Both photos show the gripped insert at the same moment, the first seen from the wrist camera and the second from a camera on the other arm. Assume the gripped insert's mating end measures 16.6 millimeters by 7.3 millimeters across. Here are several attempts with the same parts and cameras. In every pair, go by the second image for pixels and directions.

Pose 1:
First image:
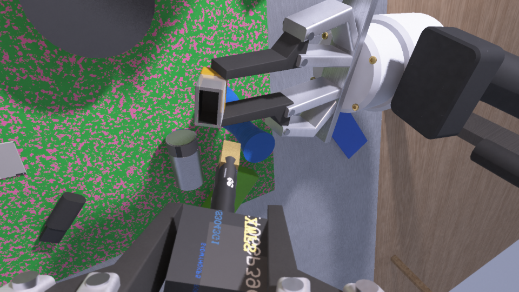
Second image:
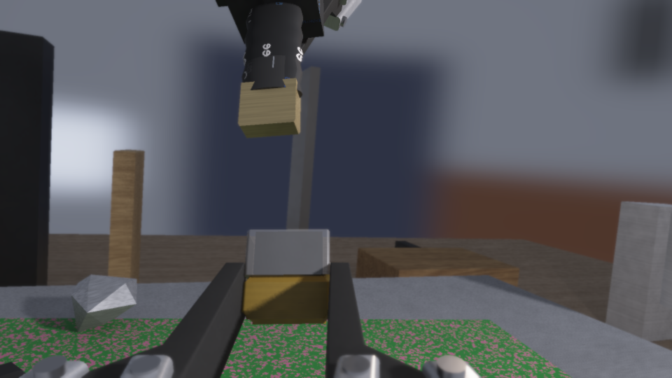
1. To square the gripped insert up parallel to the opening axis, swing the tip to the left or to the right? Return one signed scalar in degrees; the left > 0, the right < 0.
0.7
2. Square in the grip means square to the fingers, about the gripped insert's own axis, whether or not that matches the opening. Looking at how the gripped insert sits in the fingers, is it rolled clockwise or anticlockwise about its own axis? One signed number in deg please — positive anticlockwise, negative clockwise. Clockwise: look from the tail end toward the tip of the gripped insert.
-14.6

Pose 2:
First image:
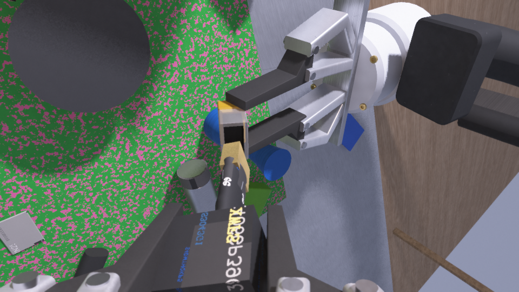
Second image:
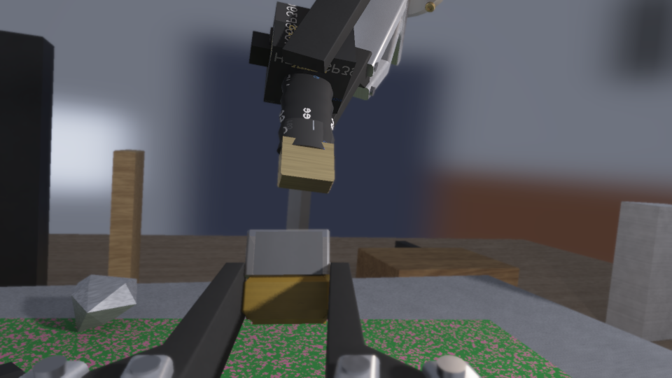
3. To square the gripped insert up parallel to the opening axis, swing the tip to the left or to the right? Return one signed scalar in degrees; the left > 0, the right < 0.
-0.2
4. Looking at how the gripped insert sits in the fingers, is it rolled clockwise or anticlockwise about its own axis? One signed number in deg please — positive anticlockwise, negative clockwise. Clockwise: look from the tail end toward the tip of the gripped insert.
14.2

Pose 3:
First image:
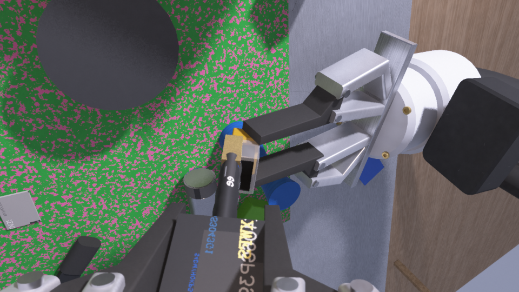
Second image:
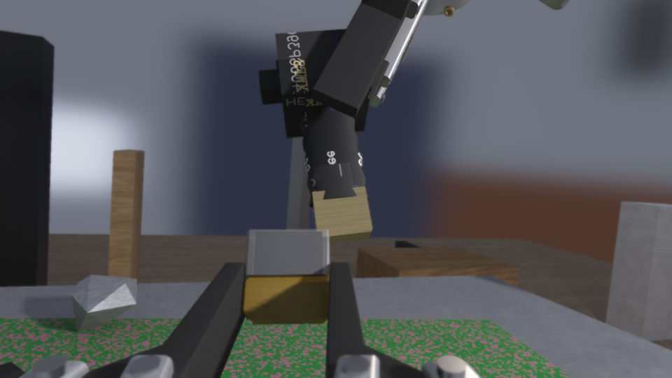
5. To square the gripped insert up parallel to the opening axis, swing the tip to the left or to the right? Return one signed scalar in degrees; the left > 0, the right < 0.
7.1
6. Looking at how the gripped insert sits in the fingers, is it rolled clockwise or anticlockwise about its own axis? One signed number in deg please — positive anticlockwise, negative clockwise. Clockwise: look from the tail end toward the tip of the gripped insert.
-5.7

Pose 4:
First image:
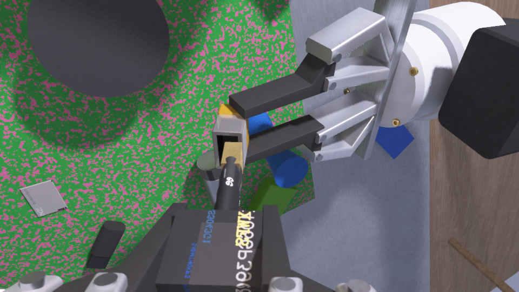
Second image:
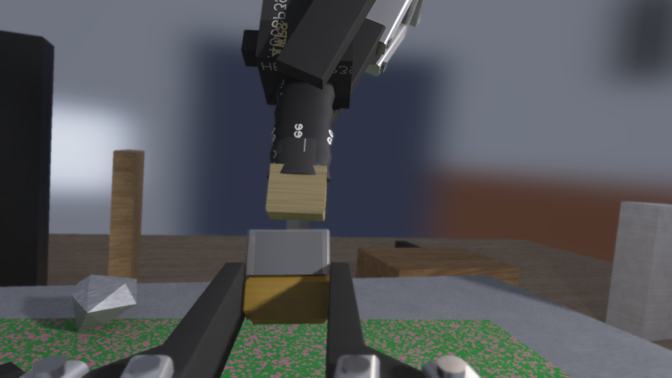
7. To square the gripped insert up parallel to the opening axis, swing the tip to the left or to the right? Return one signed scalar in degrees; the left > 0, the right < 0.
-2.8
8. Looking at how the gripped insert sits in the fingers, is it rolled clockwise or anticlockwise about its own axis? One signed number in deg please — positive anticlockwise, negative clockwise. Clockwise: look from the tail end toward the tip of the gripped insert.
0.0

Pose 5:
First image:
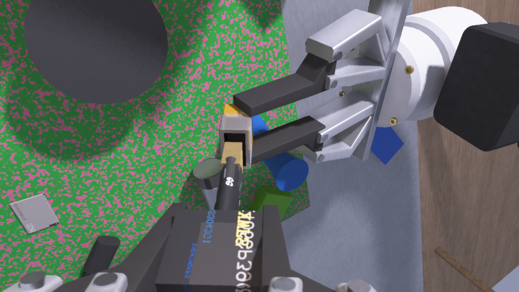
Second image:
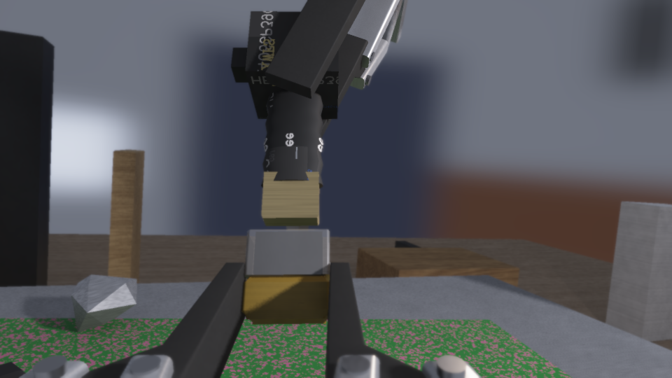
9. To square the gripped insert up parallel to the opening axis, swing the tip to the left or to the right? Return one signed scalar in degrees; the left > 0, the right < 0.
0.0
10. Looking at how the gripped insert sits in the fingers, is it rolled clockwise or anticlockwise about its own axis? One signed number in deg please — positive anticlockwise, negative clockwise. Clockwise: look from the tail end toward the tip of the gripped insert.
0.0

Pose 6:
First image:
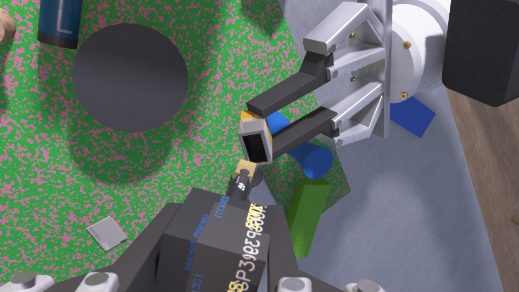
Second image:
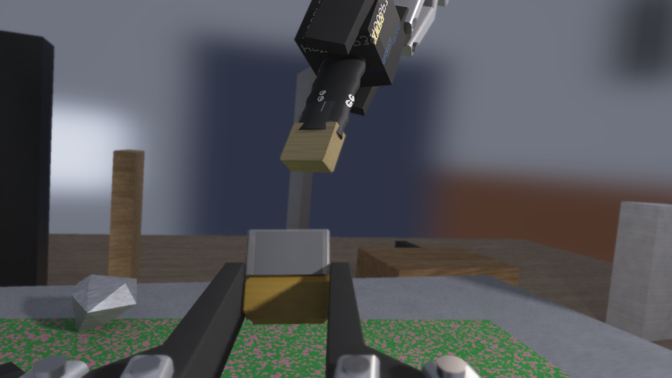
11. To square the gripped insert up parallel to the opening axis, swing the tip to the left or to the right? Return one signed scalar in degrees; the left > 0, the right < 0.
-17.0
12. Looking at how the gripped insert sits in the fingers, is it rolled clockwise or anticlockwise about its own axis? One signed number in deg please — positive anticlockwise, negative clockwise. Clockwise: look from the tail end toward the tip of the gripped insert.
-13.2
